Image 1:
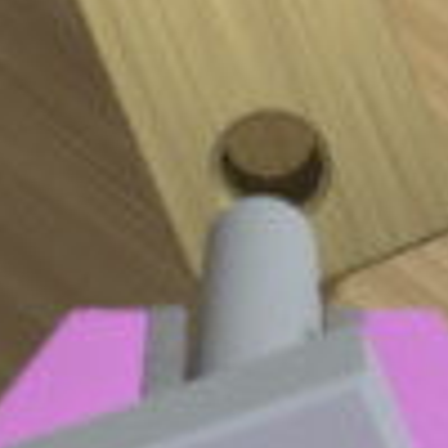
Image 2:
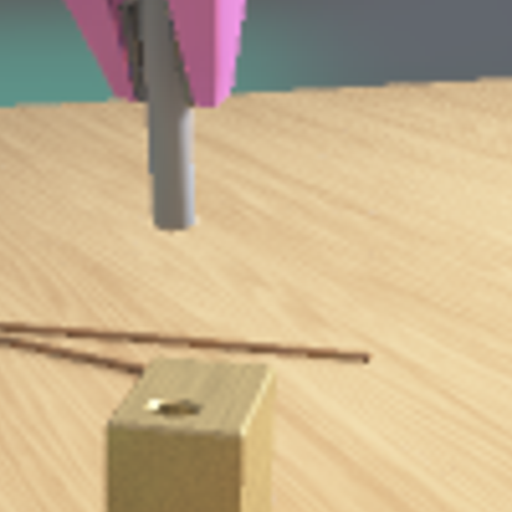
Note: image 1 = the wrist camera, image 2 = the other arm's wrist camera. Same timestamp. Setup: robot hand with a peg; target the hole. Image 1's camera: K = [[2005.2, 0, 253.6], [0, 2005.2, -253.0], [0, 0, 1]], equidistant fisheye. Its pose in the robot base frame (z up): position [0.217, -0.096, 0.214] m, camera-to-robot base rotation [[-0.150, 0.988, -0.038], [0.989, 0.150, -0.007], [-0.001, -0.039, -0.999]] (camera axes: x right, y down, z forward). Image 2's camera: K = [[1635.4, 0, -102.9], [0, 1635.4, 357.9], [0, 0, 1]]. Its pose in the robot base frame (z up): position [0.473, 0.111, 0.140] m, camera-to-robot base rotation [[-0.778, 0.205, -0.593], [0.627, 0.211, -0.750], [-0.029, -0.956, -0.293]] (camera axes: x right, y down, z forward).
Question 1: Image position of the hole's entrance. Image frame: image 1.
[270, 169]
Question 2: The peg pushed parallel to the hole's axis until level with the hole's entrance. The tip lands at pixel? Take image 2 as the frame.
[170, 405]
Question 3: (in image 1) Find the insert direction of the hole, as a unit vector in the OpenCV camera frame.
[0.00, 0.04, 1.00]
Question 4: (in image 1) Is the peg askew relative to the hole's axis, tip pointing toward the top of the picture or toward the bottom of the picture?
up
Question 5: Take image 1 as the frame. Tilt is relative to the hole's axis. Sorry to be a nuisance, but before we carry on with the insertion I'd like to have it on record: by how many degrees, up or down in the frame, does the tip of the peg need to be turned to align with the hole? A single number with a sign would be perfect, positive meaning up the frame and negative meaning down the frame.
-6°
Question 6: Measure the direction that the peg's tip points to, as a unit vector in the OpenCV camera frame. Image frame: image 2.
[0.11, 0.93, 0.36]
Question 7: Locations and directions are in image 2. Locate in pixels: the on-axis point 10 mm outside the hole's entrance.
[174, 357]
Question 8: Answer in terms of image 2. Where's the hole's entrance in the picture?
[173, 407]
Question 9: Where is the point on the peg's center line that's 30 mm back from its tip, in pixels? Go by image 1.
[254, 409]
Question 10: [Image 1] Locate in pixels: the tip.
[260, 246]
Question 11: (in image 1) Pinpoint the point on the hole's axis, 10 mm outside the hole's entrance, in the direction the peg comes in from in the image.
[271, 190]
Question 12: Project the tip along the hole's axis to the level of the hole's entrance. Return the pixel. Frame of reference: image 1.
[259, 164]
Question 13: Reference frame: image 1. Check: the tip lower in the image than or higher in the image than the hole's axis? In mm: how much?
higher, 0.5 mm
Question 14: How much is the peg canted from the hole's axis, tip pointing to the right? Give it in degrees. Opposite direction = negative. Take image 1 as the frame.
+1
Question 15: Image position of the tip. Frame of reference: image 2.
[174, 226]
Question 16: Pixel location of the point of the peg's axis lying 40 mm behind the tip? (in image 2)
[163, 11]
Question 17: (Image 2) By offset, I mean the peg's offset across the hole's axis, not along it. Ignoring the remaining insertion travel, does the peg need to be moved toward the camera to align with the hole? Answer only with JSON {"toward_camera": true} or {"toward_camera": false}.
{"toward_camera": true}
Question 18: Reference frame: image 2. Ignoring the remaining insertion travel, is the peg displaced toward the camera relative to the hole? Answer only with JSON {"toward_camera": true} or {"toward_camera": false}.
{"toward_camera": false}
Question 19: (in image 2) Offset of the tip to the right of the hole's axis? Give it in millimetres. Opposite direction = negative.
-0.5
